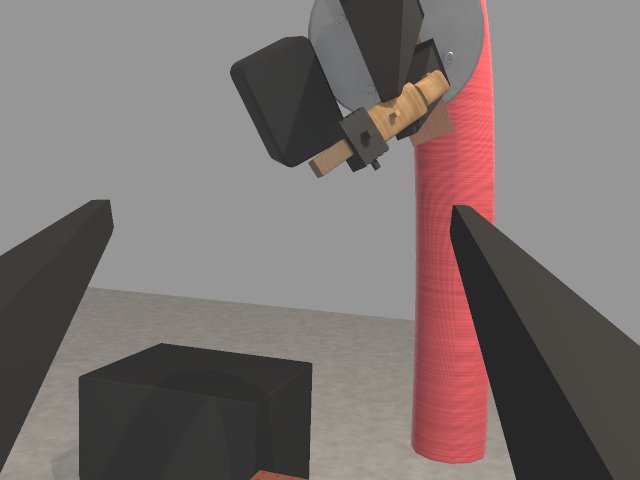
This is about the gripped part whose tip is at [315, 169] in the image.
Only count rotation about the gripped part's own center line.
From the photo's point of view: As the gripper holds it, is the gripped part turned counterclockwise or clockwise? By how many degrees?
Counterclockwise, 15°
